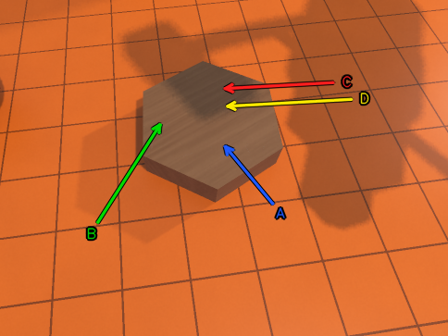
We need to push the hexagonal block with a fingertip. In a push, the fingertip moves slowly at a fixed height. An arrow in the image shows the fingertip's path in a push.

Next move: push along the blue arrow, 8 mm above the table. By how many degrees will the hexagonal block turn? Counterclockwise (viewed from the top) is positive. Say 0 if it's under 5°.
0

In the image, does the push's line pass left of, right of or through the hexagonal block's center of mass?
Through it

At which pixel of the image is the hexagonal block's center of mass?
[208, 126]

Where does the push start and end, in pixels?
From [272, 203] to [225, 146]
